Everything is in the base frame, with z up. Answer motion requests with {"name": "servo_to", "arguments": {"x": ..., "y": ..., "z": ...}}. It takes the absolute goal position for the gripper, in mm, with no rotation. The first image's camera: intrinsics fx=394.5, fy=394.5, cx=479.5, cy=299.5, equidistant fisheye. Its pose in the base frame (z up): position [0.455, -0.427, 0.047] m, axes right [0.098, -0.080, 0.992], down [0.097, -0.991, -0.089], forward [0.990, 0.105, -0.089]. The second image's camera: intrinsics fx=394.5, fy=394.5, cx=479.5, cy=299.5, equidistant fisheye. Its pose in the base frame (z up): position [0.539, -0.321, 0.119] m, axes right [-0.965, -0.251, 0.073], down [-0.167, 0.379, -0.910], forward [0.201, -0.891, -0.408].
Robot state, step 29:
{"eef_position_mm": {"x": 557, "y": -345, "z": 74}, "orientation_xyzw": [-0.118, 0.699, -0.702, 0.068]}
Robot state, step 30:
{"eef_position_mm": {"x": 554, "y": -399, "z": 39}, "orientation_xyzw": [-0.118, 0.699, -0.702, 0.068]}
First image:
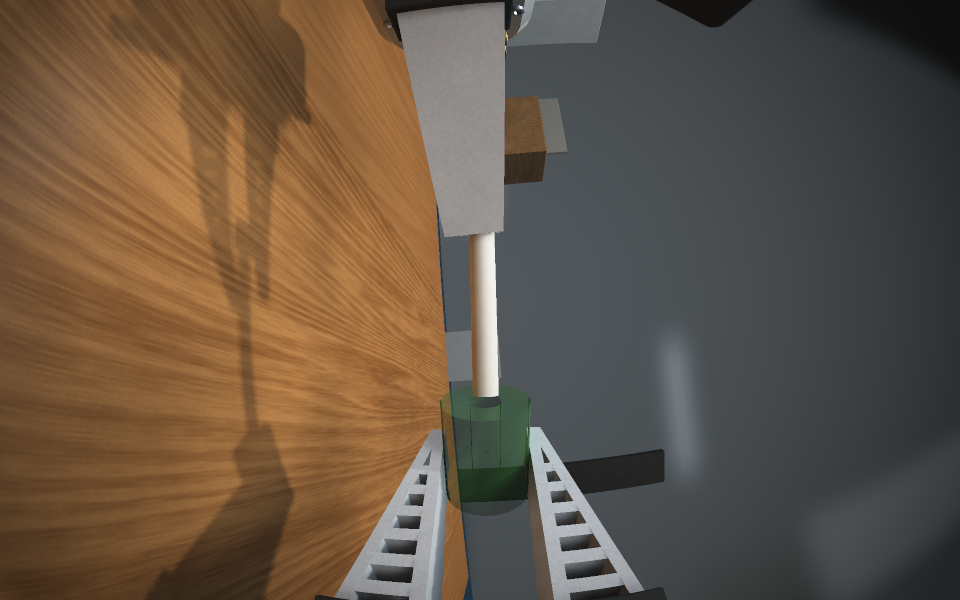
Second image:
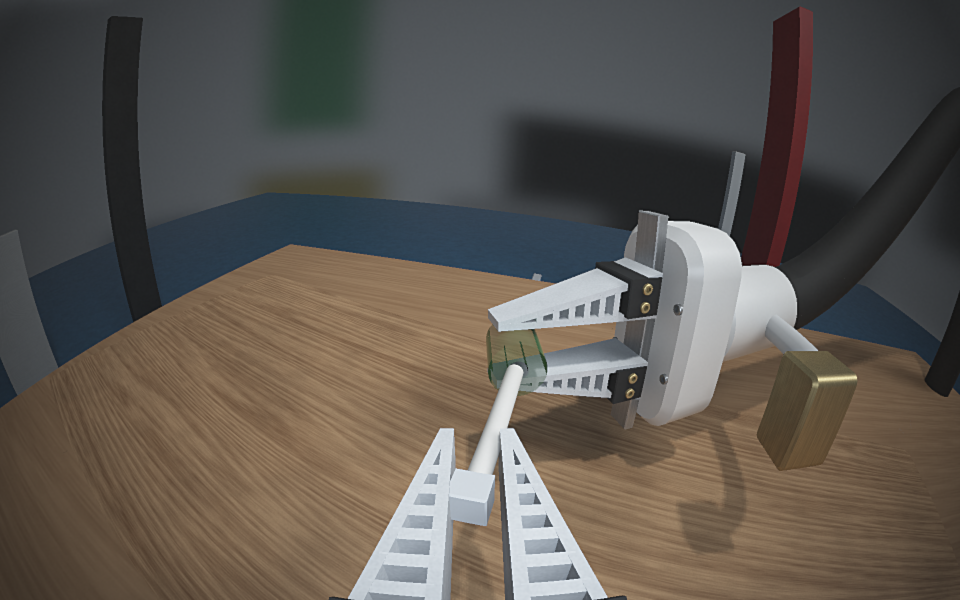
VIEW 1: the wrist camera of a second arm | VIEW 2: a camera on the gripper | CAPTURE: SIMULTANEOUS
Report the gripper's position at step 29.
{"x": 557, "y": -345, "z": 74}
